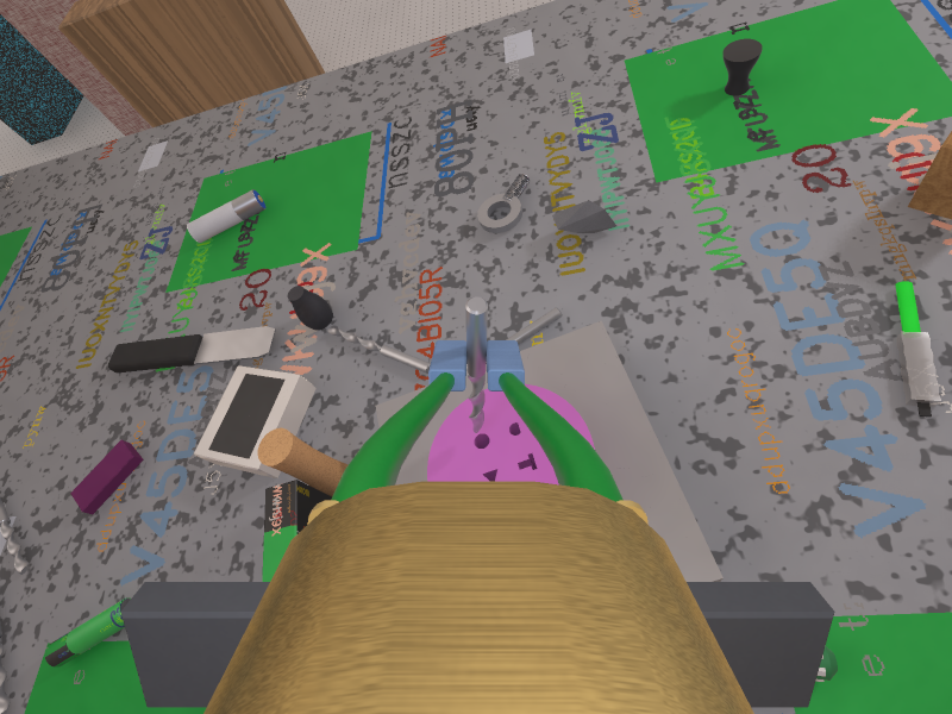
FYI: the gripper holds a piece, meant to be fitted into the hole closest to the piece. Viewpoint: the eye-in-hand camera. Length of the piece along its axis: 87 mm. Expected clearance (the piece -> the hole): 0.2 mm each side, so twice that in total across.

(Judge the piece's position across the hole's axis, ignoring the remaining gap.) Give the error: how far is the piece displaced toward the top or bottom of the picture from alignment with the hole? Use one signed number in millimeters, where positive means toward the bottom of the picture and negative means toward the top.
-4 mm
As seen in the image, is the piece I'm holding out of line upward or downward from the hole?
upward
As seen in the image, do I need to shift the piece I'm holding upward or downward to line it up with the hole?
downward
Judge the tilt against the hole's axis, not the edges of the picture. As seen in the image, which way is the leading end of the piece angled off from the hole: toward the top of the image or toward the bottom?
bottom
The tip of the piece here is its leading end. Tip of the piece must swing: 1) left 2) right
2
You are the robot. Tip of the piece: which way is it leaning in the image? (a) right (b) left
b
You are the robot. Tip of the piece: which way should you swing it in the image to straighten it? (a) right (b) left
a
